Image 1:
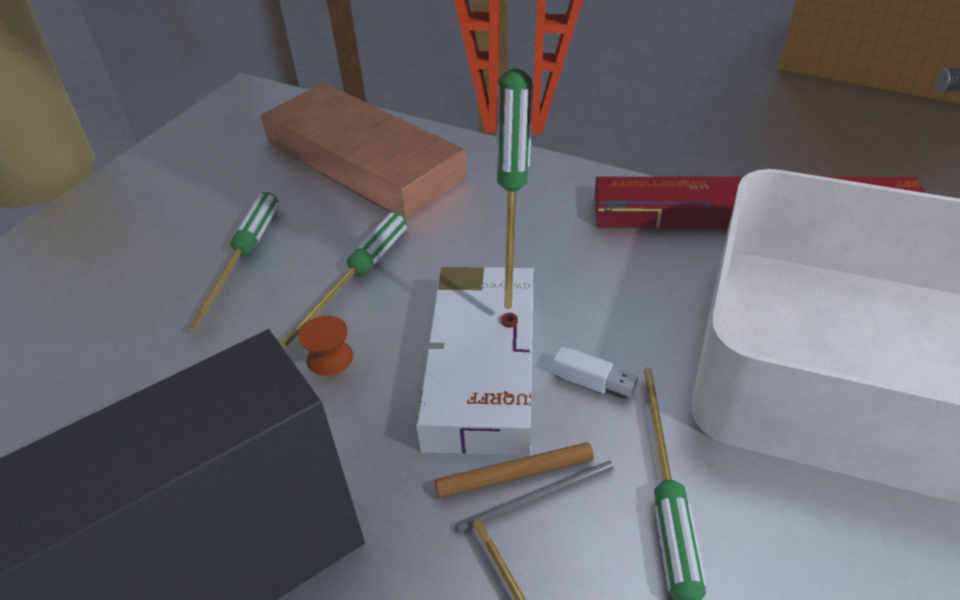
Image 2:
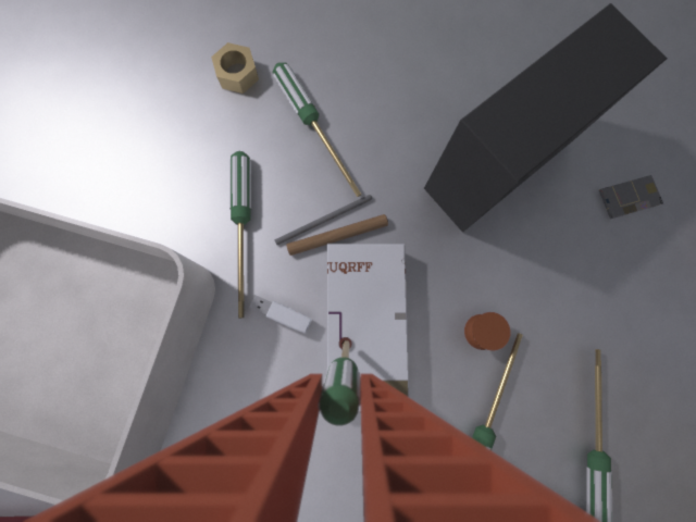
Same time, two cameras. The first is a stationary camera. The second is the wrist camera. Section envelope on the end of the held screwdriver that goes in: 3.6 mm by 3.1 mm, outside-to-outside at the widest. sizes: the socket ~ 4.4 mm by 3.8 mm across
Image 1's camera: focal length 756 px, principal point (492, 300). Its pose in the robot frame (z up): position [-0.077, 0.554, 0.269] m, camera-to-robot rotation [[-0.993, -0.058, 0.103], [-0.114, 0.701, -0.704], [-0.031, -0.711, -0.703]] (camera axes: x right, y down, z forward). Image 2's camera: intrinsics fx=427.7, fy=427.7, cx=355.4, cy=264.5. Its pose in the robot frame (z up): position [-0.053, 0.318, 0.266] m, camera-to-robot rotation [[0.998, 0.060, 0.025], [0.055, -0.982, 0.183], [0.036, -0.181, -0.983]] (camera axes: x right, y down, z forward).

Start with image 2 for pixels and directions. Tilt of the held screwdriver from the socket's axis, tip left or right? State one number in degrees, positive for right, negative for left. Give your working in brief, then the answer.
Tip at (346, 343)
50 mm back along its center line: (344, 365)
If it were straight, that would be at (348, 343)
The difference has a component of 4.1 px left
At about 2.33 px/mm, that's 4.1 / 2.33 = 1.8 mm
Its back end leans asin(1.8 / 50) = 2° that way, so its tip points right
Final answer: 2

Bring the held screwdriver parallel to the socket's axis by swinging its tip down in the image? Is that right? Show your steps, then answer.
Tip at (346, 343)
50 mm back along its center line: (344, 365)
If it were straight, that would be at (348, 343)
The difference has a component of 21.6 px down in the image
At about 2.38 px/mm, that's 21.6 / 2.38 = 9.1 mm
Its back end leans asin(9.1 / 50) = 10° that way, so its tip points up in the image
Final answer: Yes

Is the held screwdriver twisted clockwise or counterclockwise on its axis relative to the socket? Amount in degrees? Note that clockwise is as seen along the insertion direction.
Hard to tell from this view: somewhere between 5° clockwise and 35° counterclockwise. I'd look again from closer, or from another side.

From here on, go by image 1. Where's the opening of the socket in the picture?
(509, 318)

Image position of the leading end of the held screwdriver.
(507, 307)

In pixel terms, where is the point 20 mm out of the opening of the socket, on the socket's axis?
(508, 286)

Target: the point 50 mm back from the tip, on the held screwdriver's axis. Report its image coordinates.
(511, 206)

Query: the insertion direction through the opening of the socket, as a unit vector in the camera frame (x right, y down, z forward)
[0.03, 0.71, 0.70]

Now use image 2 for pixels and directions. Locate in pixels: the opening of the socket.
(345, 343)

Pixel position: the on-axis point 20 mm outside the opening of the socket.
(345, 343)

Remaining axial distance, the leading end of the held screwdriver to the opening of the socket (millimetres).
7.2 mm

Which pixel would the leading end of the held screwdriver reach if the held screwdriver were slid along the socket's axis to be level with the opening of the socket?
(346, 343)

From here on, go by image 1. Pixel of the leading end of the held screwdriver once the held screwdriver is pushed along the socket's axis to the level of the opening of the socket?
(508, 318)

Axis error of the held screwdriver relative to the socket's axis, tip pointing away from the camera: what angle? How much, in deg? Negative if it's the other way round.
-10

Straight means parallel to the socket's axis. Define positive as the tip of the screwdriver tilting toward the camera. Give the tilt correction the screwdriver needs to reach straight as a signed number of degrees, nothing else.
-10
